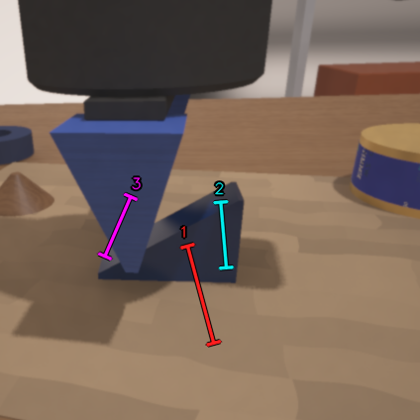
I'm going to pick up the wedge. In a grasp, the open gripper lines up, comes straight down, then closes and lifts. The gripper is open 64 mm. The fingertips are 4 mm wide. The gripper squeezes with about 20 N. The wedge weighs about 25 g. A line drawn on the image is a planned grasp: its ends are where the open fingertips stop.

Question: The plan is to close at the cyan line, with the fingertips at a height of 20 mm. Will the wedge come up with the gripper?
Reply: Yes.
